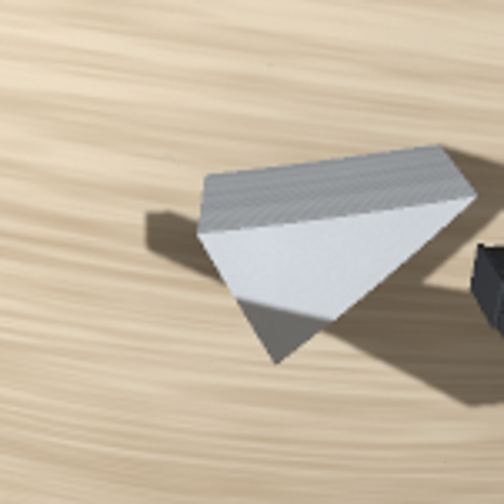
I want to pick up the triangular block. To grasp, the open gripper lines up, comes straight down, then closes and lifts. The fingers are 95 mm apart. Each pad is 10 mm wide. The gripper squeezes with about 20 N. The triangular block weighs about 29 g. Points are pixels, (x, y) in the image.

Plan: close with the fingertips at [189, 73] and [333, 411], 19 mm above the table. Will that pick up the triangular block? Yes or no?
Yes
